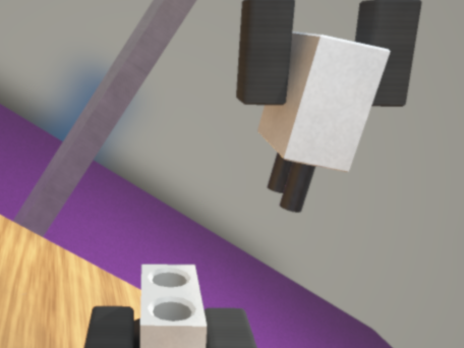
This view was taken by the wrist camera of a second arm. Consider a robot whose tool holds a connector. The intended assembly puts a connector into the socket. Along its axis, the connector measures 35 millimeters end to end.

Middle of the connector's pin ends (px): (283, 198)
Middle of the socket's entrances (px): (170, 291)
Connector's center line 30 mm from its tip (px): (324, 63)
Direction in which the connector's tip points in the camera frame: [-0.20, 0.93, 0.30]
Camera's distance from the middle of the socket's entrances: 10.1 cm
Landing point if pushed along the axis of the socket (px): (278, 248)
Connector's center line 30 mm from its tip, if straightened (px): (296, 59)
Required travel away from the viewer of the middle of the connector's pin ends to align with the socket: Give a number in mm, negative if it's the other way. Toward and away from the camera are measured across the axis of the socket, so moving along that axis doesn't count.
-24.9
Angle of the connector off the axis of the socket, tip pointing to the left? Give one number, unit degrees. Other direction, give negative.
11
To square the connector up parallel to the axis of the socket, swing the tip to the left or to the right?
Right
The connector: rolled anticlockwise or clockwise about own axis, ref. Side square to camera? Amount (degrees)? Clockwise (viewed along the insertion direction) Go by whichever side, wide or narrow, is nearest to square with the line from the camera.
Anticlockwise, 19°
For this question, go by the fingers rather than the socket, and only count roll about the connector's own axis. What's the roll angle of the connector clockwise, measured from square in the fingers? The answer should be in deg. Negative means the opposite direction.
0
